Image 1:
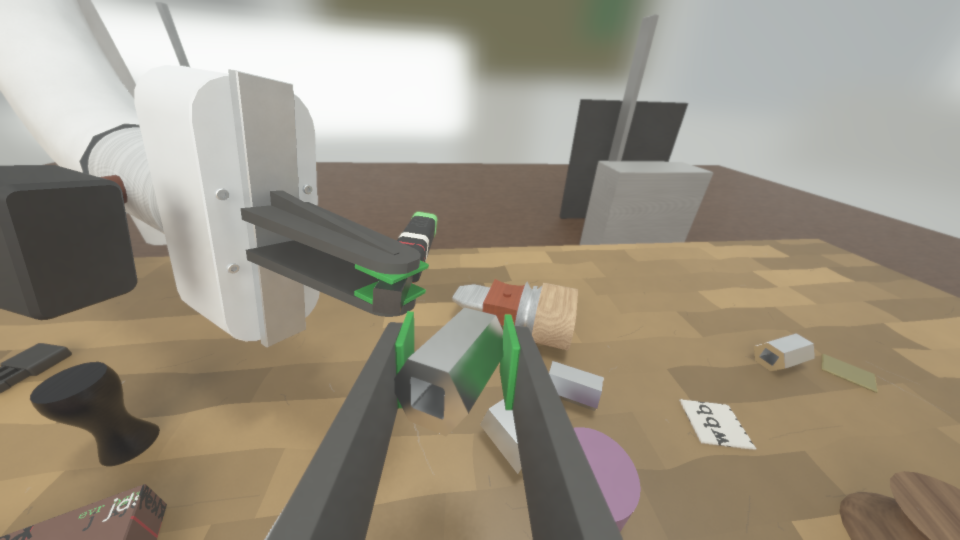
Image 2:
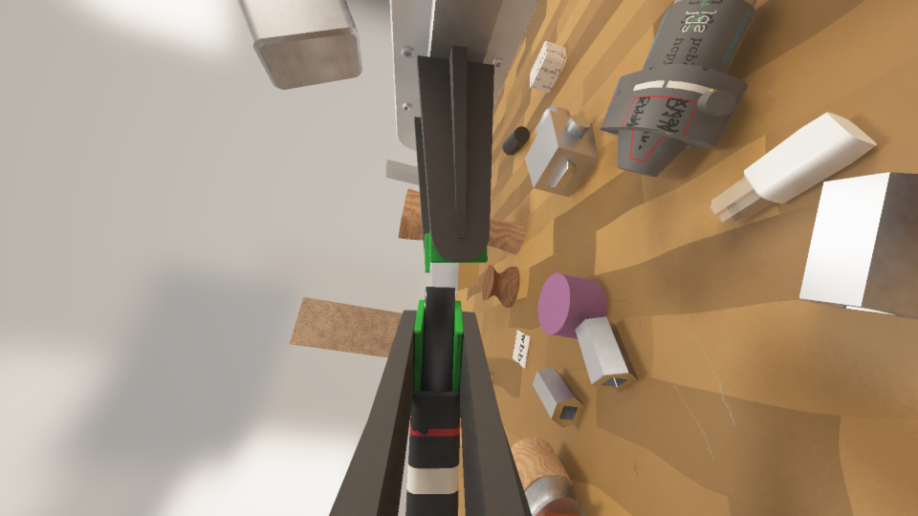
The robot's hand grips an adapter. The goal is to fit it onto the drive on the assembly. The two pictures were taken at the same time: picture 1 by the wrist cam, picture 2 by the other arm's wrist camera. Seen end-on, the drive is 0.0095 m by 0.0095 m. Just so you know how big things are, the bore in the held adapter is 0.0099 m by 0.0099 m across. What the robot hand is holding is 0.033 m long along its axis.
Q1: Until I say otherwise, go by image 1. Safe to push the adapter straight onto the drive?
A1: No. Swing the adapter's rear end 25° right, pivoting on its leading end. Roll it 7° clockwise, as seen from its rear end. Shift the adapter 33 mm left and 4 mm toward the camera. Then slide it straight on.

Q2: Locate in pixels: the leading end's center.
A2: x=478, y=336

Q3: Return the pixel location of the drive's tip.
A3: x=386, y=301

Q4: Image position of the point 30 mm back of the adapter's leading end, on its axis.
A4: x=433, y=390

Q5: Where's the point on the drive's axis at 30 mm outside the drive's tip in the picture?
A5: x=358, y=359

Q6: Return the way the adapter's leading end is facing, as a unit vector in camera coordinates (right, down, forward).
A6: [0.39, -0.28, 0.88]

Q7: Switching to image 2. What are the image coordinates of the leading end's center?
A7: x=453, y=281

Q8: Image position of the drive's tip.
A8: x=440, y=288

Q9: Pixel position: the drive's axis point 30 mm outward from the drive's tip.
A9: x=443, y=201

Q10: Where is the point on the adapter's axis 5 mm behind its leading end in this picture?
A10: x=453, y=270

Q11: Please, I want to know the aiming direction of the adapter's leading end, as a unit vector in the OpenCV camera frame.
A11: [-0.04, 0.96, 0.27]

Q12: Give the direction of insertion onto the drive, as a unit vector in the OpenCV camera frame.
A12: [-0.03, 0.98, -0.17]

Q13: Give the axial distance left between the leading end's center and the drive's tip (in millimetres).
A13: 5 mm

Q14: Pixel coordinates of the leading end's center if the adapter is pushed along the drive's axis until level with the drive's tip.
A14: x=453, y=293

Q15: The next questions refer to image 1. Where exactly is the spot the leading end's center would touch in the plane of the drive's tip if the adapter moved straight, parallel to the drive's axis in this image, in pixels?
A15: x=478, y=327

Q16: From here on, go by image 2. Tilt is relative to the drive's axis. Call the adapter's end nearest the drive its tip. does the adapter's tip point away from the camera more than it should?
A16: yes

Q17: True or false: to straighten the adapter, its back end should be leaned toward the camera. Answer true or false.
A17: false
